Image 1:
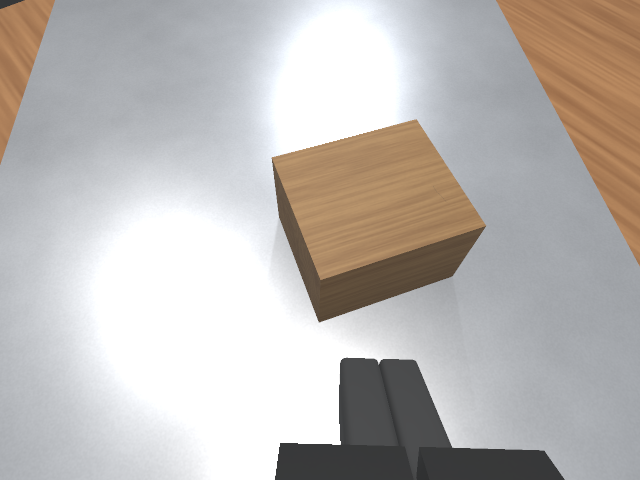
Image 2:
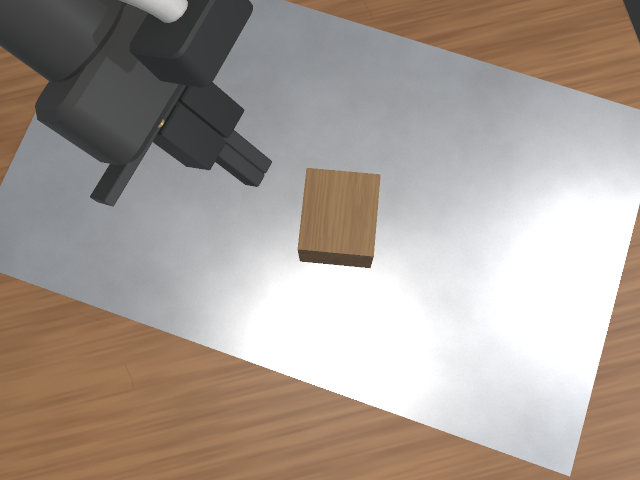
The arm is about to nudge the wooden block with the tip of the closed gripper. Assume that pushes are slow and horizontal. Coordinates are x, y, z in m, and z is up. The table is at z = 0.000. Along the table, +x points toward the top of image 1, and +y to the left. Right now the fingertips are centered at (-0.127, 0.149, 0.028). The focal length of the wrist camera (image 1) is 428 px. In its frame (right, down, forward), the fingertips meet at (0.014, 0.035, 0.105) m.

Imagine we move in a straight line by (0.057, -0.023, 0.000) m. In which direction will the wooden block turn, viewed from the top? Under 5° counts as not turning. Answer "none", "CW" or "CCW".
CCW

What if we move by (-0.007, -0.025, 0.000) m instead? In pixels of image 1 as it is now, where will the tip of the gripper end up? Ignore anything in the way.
(485, 416)

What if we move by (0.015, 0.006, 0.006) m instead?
(353, 317)

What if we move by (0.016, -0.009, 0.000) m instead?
(408, 320)
